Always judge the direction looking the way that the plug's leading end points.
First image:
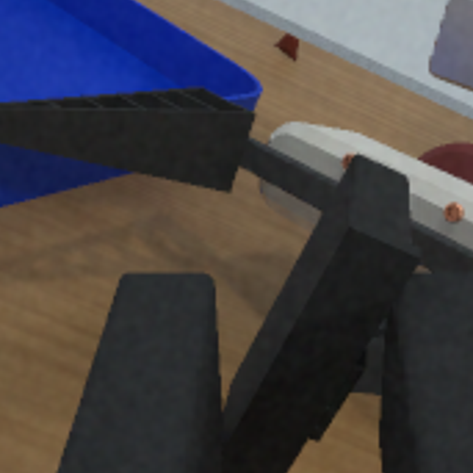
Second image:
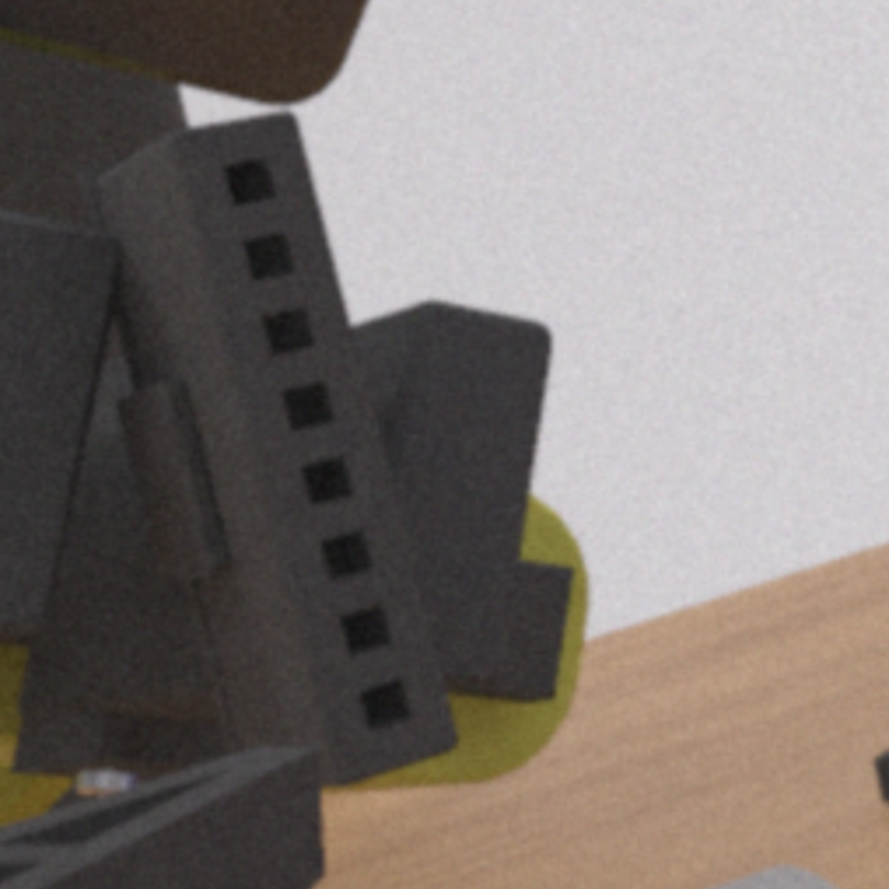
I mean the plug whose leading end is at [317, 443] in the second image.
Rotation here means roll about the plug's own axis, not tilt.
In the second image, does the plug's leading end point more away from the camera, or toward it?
toward

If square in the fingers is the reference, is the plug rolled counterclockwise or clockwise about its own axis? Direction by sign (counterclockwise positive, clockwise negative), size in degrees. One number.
-24

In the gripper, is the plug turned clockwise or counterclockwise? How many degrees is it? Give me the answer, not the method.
24° clockwise
